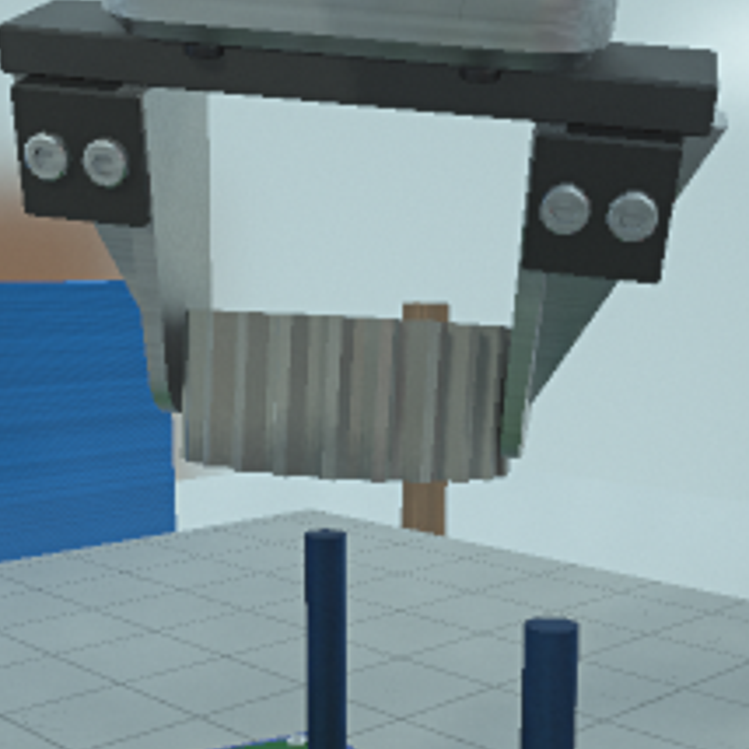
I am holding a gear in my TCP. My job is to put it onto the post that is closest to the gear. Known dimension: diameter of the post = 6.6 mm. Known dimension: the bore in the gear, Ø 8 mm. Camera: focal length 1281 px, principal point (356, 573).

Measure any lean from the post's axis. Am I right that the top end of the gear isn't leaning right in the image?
No
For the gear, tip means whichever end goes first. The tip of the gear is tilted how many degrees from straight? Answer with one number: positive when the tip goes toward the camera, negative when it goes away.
+4°
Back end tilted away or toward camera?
away
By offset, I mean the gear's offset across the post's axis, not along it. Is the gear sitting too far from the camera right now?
No
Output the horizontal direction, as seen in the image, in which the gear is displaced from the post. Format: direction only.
right
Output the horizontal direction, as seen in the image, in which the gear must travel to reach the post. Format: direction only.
left
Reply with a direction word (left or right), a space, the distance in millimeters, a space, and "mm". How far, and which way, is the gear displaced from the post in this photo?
right 3.1 mm
